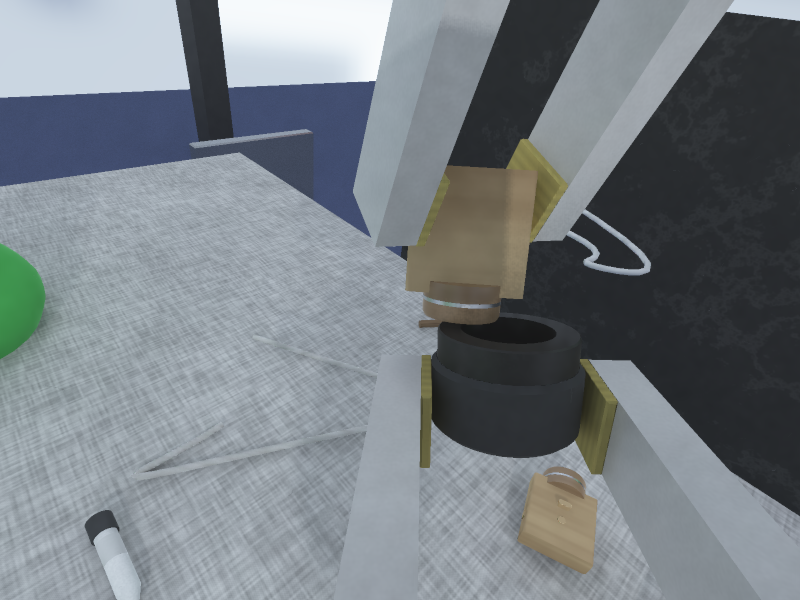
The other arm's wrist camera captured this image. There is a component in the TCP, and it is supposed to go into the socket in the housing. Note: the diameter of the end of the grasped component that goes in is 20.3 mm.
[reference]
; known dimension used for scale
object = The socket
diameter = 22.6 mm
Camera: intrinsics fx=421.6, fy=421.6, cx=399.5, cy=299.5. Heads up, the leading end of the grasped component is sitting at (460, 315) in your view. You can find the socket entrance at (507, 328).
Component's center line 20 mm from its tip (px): (467, 239)
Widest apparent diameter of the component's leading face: 73 px
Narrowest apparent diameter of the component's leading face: 16 px
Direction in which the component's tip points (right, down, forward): [-0.06, 0.98, 0.19]
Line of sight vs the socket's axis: 74 degrees
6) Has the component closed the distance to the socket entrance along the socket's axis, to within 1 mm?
Yes
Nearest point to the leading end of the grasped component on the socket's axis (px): (507, 326)
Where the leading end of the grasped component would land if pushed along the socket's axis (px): (459, 317)
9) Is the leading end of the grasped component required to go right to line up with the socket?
Yes
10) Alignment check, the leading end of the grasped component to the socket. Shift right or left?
Right
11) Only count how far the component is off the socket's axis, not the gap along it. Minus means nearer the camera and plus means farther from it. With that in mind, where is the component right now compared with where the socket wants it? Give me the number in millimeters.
+8 mm
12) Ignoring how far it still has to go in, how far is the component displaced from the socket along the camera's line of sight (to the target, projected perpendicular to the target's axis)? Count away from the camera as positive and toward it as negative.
+8 mm
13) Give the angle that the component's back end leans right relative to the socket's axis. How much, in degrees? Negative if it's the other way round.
+3
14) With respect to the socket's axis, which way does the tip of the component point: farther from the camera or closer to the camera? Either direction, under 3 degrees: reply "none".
none
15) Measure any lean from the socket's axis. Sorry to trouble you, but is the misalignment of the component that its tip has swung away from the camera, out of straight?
No
